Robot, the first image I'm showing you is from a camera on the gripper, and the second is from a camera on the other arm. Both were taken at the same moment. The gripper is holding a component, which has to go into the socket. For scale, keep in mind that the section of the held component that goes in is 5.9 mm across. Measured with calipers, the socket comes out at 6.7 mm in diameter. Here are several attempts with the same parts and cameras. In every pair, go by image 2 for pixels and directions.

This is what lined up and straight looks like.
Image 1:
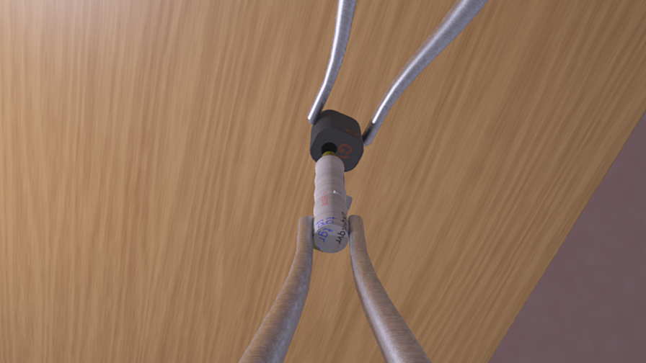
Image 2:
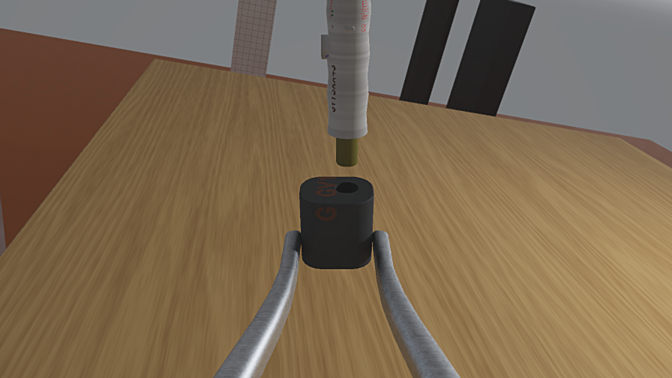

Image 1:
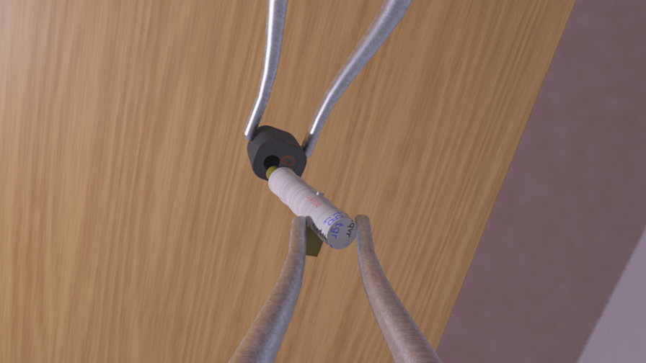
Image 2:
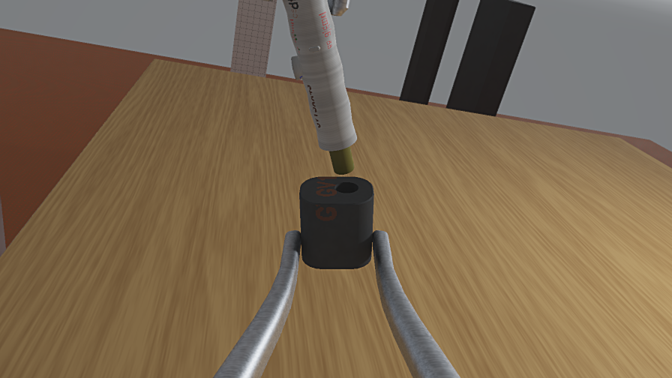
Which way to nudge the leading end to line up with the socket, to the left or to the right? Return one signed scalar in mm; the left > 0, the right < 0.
-0.7

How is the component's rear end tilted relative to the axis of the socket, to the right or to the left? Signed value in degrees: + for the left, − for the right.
+12

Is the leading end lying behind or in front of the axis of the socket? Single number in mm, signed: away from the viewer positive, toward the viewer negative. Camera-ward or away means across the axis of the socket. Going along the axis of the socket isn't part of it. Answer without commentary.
+2.2
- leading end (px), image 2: (344, 169)
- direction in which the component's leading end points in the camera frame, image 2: [0.20, 0.82, 0.53]

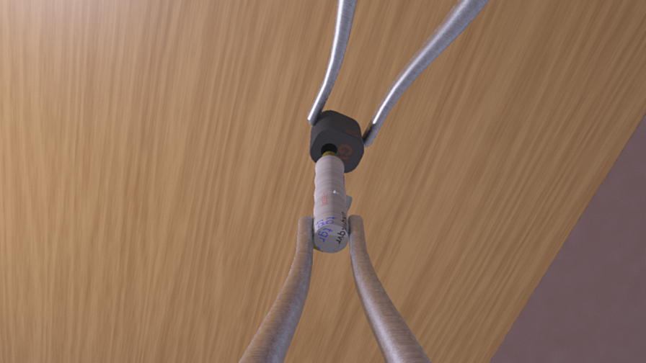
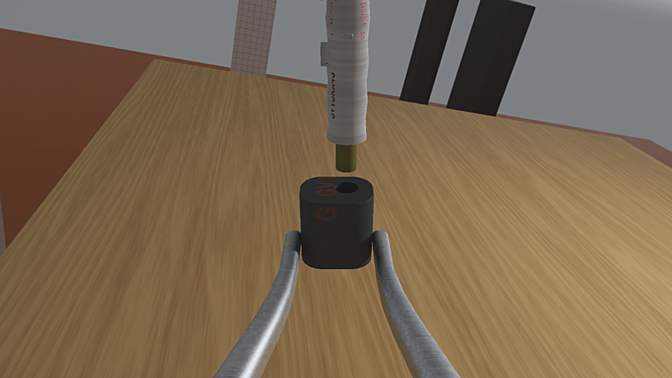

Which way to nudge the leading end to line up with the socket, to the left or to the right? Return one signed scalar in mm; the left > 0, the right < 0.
-0.2

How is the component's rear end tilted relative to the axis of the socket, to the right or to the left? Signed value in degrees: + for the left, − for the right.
0

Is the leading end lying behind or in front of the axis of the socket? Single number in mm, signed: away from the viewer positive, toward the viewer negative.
+0.3
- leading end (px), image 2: (346, 168)
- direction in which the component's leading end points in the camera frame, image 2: [0.00, 0.88, 0.47]

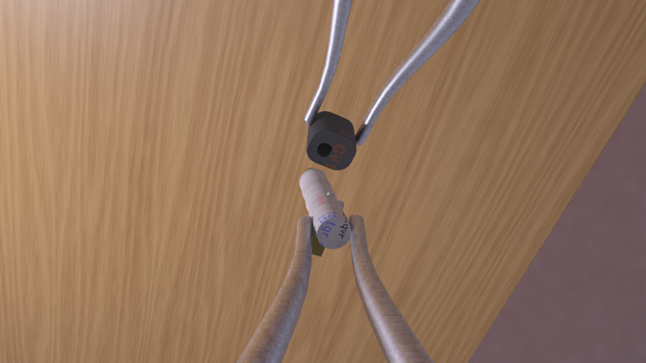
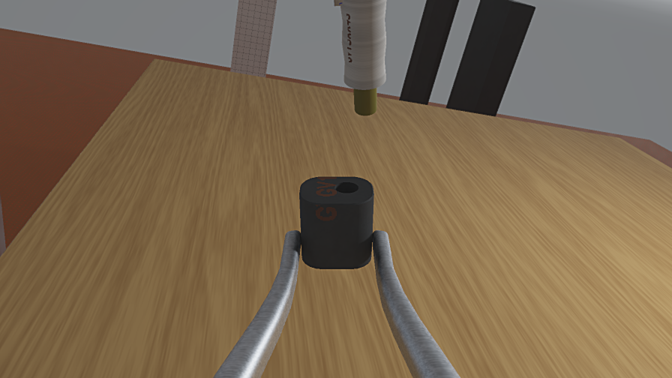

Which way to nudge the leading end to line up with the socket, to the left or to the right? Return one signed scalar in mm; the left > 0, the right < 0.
+4.7

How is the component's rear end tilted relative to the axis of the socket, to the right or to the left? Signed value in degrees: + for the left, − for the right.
+3

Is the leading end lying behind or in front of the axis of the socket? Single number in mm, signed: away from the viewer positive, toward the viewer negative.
+2.5
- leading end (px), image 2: (365, 110)
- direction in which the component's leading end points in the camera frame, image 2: [0.06, 0.75, 0.66]

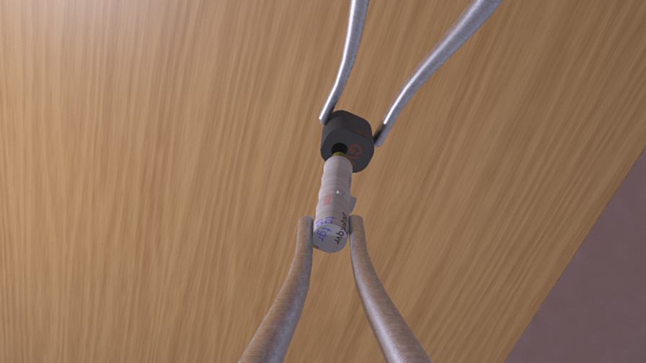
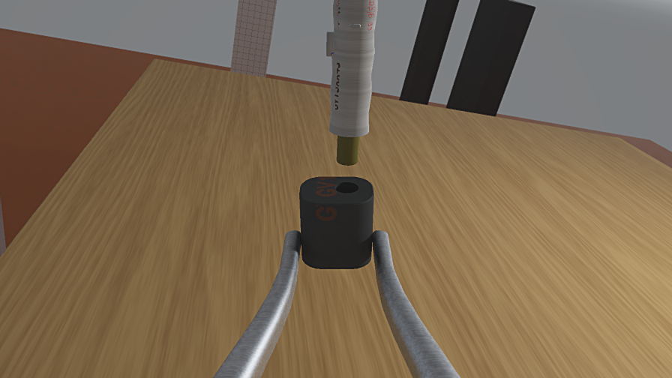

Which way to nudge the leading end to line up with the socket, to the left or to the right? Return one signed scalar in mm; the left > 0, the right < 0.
+0.1

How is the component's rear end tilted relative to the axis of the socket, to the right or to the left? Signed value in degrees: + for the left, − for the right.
-2

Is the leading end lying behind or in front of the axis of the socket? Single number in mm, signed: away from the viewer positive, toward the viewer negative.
0.0
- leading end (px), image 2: (347, 161)
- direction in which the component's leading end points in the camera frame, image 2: [-0.04, 0.89, 0.45]
